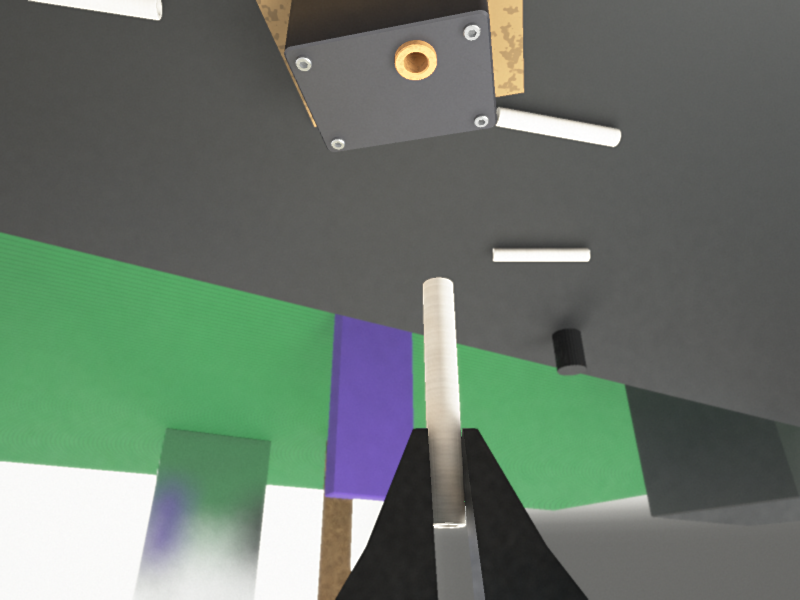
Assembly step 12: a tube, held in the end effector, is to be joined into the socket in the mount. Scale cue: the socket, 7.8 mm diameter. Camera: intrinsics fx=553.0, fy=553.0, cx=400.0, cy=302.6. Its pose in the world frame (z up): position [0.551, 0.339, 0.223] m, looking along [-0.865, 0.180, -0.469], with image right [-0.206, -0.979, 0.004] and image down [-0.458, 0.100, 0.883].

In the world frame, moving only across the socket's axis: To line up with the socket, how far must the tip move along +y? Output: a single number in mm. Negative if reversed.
+3.8

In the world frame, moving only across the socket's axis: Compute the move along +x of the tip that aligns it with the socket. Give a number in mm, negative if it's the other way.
+2.0

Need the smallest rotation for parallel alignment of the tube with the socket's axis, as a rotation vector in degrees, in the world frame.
[0, 0, 0]

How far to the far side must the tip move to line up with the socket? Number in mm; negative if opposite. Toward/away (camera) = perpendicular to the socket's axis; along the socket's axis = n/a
-1.5

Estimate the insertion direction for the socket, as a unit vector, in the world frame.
[0.00, 0.00, -1.00]

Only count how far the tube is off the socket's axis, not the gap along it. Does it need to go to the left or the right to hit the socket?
left

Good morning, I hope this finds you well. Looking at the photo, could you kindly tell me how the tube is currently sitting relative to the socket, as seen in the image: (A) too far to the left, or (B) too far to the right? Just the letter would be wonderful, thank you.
B

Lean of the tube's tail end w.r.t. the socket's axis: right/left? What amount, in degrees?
0 degrees
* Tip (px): (437, 285)
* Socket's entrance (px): (415, 63)
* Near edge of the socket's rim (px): (415, 52)
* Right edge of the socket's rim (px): (428, 62)
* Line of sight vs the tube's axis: 60 degrees
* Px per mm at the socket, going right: 3.2
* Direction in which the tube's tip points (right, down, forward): [0.00, -0.88, 0.47]
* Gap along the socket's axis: 78.6 mm
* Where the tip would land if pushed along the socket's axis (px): (428, 66)
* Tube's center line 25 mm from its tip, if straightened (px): (441, 381)
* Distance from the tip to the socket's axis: 4.3 mm
